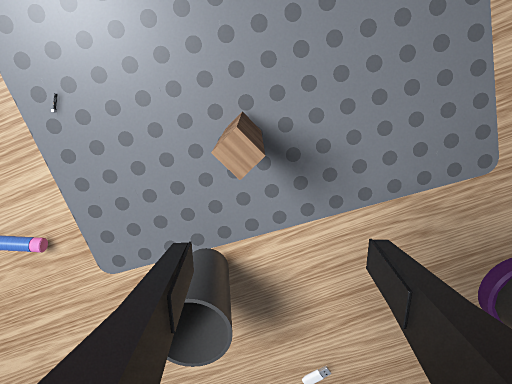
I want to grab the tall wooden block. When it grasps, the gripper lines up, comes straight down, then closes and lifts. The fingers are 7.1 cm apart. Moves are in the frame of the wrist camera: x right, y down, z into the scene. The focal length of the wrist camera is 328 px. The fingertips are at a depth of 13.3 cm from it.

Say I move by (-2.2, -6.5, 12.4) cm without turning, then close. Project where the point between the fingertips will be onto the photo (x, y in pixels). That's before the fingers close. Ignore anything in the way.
(240, 141)

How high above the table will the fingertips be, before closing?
7.4 cm

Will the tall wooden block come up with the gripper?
Yes.

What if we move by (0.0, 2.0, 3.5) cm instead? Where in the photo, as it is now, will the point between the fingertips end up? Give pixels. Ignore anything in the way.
(275, 281)

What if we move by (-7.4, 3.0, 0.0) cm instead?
(99, 328)

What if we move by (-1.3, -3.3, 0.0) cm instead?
(247, 174)

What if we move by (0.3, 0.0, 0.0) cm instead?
(287, 255)

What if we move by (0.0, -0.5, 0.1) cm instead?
(279, 242)

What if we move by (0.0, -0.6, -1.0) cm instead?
(282, 244)

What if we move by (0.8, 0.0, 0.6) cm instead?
(297, 252)
